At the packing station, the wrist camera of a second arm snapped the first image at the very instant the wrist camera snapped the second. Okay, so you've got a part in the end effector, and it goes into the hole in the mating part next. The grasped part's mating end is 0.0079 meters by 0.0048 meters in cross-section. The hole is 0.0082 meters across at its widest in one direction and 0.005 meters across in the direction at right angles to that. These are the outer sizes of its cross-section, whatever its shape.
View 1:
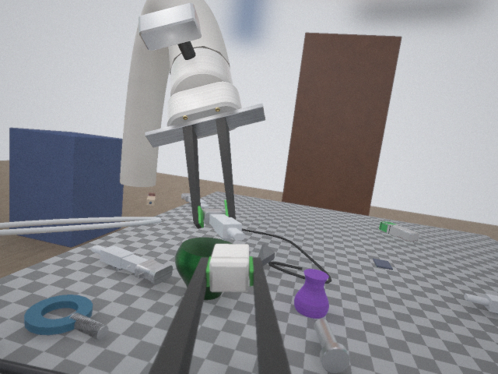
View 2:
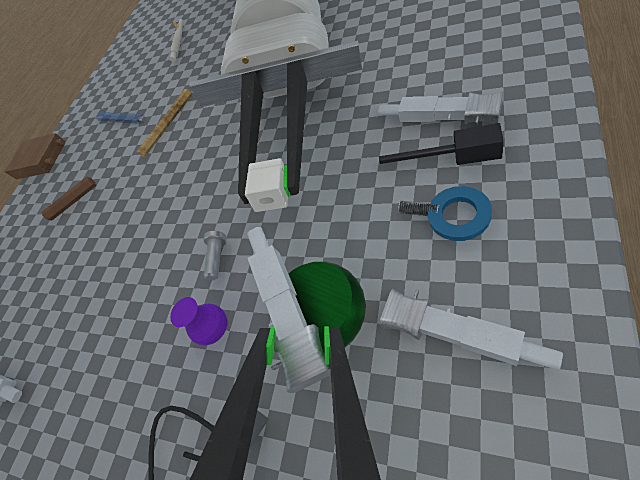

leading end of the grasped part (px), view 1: (239, 236)
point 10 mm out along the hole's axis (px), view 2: (265, 215)

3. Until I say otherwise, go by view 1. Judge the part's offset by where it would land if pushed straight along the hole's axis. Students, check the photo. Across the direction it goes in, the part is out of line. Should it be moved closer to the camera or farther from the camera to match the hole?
Farther

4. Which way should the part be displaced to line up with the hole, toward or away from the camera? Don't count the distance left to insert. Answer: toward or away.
away

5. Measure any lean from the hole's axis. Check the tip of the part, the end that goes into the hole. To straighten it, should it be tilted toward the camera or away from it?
Away from it

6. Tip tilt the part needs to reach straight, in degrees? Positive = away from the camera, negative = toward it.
+10°

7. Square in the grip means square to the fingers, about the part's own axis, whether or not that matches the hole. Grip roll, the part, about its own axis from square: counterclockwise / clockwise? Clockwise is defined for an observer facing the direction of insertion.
counterclockwise
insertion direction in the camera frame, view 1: [-0.01, 0.22, -0.98]
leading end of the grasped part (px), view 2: (254, 231)
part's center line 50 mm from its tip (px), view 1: (219, 221)
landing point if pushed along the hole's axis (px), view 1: (237, 251)
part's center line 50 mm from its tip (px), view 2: (287, 318)
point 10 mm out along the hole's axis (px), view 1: (233, 249)

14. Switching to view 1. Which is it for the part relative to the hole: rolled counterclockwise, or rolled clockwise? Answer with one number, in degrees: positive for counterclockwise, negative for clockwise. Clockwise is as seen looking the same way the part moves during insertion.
5
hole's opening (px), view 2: (266, 200)
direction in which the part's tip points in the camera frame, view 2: [-0.38, -0.78, 0.51]
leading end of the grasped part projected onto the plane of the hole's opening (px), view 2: (258, 197)
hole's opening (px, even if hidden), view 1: (232, 257)

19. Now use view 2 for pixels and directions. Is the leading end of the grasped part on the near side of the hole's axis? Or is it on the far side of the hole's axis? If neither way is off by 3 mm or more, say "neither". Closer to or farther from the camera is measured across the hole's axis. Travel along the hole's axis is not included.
neither

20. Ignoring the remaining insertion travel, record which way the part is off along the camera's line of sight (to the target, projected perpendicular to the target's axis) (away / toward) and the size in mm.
Toward, 1.7 mm
